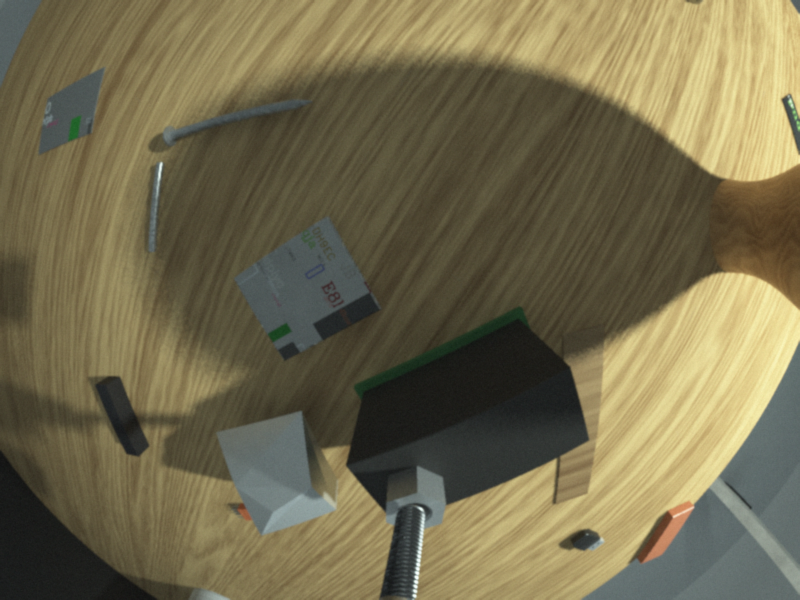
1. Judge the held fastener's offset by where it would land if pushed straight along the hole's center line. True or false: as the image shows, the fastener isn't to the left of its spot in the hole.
False

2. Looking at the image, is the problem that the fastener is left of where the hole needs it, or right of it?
It's left of it.

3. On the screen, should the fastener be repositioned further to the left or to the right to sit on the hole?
It should be repositioned further to the right.

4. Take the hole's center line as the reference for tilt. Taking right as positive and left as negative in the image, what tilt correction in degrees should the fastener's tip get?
-6°

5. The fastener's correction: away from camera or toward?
Away from the camera.
